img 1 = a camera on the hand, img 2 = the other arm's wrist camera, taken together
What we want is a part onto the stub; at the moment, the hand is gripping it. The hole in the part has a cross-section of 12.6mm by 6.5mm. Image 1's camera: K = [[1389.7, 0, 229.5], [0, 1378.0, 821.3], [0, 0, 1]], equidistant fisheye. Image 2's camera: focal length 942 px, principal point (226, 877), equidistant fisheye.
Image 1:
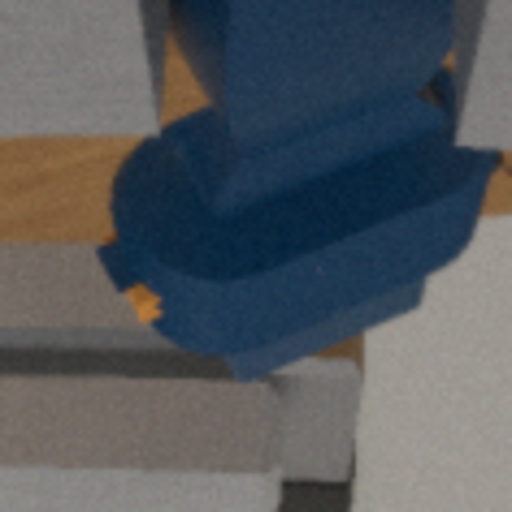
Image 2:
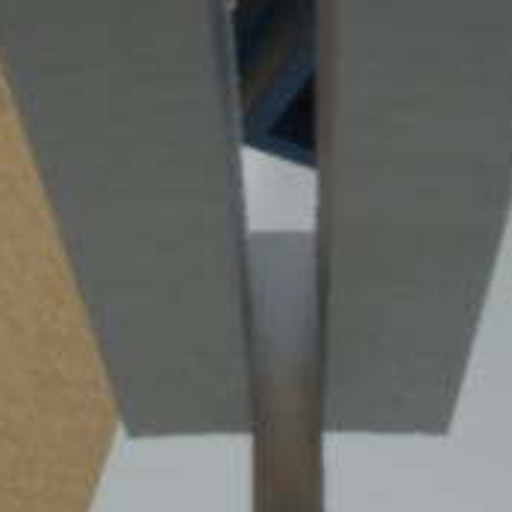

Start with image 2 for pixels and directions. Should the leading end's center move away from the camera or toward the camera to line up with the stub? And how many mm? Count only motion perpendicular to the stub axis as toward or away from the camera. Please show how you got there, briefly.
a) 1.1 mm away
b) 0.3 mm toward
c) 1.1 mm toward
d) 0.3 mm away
Image 2: leading end at (314, 111), stub at (283, 257)
Image 1: leading end at (301, 289), stub at (310, 345)
Let g be the gap along the axis, d the offset away from image 2's camera, and s the offset to the right in image 2
s ≈ 4.3 mm
In image 2 it looks 18.7 mm out along the axis: 0.76 g - 0.65 d + 0.02 s = 18.7
In image 1 it looks -1.1 mm across the axis (right is positive): 1.0 d - 0.01 s = -1.1
Solving: g = 23.6 mm, d = -1.1 mm
Final answer: a
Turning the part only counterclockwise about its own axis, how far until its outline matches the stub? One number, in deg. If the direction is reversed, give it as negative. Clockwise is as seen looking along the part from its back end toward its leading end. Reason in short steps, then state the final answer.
Across its leading end, its midline runs from (263, 93) to (363, 130)
Matched to the stub, that would run from (257, 112) to (372, 112)
So it's rolled about 29° counterclockwise
Final answer: -29
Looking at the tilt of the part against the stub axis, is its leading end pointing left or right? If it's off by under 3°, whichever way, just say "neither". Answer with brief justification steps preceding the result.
Leading end at (314, 111)
20 mm back along its center line: (307, 22)
If it were straight, that would be at (307, 22)
The difference has a component of 0.0 px left
At about 7.95 px/mm, that's 0.0 / 7.95 = 0.0 mm
Its back end leans asin(0.0 / 20) = 0° that way
Final answer: neither
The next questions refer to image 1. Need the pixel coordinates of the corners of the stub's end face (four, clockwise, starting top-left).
(269, 331), (352, 334), (351, 359), (268, 356)
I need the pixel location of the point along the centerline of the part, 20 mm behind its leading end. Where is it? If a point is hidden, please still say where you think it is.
(304, 186)
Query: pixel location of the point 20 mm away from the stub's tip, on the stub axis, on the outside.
(314, 267)
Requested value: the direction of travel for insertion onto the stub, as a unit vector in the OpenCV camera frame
[0.03, 0.05, 1.00]
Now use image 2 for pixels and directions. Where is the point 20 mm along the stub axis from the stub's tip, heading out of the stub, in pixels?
(278, 137)
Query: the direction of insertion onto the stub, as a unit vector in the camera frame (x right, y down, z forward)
[-0.01, 1.00, -0.05]
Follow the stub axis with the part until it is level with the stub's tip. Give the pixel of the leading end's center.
(324, 250)
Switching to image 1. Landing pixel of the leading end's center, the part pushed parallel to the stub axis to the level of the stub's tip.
(298, 379)
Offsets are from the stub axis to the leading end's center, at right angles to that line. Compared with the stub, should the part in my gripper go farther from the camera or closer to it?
It should go farther from the camera.
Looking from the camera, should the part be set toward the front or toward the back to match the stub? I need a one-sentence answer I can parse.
It should be set toward the back.
